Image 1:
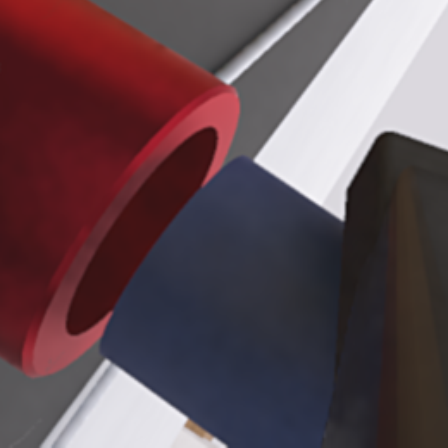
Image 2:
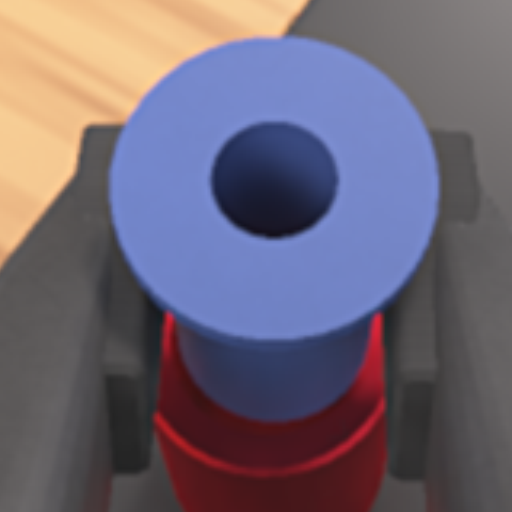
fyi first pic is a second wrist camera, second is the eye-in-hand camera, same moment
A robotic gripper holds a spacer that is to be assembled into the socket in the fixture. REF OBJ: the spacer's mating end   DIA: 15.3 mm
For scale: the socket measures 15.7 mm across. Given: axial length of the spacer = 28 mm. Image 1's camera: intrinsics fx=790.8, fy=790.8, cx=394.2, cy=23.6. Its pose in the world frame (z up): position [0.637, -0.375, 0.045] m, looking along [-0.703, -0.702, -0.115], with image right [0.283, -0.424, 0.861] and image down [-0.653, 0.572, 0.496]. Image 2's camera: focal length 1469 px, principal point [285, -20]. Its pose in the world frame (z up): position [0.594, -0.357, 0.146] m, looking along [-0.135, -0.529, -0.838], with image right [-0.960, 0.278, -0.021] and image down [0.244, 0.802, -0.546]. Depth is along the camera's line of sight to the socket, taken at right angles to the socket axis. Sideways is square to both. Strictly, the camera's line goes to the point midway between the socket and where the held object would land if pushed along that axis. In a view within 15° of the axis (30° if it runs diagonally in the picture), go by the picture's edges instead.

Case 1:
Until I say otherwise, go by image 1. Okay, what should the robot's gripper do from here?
Swing the spacer's back end 2 degrees up in the image, pivoting on its tip. Shift the spacer 0.7 mm towards the camera. Then guide it straight in.
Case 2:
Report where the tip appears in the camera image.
[179, 252]
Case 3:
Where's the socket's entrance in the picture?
[149, 227]
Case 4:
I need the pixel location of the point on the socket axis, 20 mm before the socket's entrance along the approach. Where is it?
[407, 392]
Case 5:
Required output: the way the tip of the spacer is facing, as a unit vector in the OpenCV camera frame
[-0.84, -0.53, 0.13]
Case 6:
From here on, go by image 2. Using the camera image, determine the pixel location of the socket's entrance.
[266, 337]
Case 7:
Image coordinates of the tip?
[274, 323]
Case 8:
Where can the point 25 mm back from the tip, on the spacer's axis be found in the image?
[274, 198]
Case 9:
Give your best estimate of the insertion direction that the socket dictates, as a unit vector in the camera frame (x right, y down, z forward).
[0.02, 0.55, 0.84]
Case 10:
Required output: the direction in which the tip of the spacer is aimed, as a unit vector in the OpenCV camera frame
[-0.01, 0.52, 0.85]
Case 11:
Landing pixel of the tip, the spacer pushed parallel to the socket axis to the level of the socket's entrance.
[275, 334]
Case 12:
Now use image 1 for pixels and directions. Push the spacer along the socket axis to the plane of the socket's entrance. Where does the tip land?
[148, 232]
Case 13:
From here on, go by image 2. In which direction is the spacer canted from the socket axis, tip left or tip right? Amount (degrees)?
left, 1 degree
